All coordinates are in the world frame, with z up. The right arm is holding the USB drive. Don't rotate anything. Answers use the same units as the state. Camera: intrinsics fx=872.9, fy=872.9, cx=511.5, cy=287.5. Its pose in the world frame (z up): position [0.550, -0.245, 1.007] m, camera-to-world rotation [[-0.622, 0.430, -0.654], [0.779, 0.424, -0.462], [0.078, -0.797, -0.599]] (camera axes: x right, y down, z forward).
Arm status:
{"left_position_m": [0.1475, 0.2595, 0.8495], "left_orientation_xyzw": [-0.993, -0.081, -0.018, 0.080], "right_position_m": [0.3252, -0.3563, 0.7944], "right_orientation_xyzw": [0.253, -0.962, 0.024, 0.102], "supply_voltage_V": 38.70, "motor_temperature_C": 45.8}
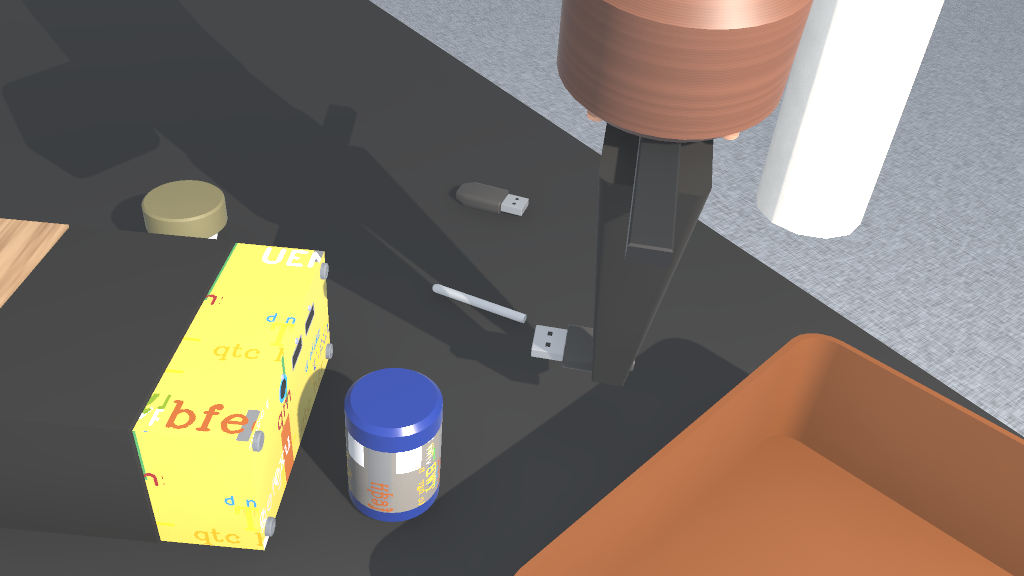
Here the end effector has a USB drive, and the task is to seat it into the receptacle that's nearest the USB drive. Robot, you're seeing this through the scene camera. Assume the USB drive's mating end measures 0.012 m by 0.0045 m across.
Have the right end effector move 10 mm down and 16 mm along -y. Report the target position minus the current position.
[0.0000, -0.0160, -0.0100]
